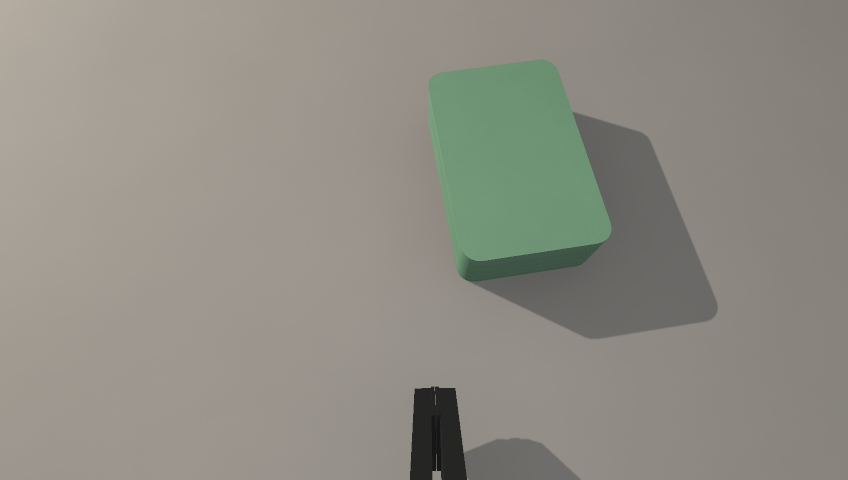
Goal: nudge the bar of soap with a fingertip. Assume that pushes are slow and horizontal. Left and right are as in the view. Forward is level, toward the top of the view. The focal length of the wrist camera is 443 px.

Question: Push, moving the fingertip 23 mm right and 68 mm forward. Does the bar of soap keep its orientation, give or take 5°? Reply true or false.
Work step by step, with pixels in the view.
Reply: The push goes from (435, 412) to (490, 233).
In the view, it goes mostly up.
The center of mass is at (507, 167).
The push's line passes through the center of mass.
Pushing up, through the center of mass, slides it with almost no turn.
Answer: true

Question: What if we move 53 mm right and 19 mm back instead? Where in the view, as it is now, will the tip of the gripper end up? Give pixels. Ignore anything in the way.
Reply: (595, 472)

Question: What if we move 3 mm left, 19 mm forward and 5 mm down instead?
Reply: (425, 358)
